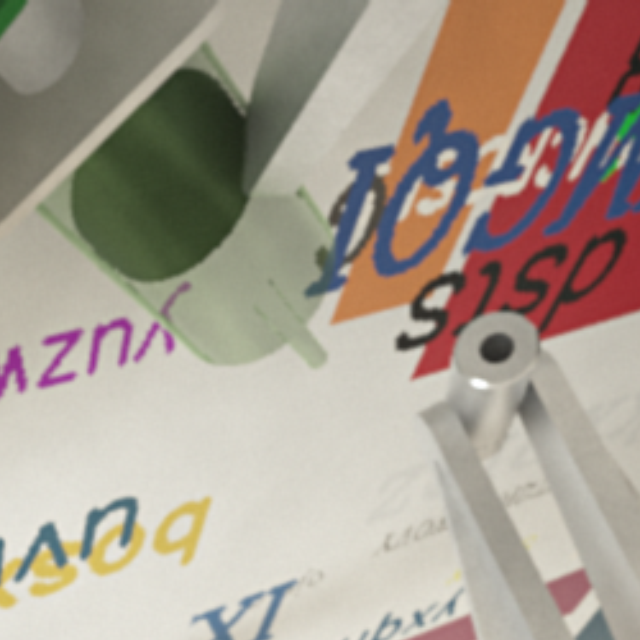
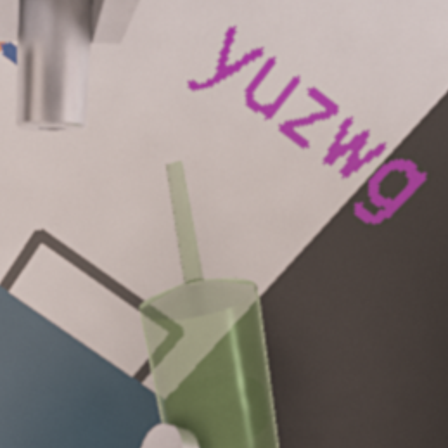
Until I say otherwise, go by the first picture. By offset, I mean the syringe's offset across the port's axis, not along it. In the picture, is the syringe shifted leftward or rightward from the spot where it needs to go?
It's shifted leftward.
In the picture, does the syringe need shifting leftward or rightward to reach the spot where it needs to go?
It needs shifting rightward.
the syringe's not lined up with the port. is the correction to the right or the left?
to the right
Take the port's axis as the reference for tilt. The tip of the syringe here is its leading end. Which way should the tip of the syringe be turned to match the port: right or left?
Left
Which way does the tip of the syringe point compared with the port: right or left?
Right
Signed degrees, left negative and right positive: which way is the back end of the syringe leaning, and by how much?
-18°
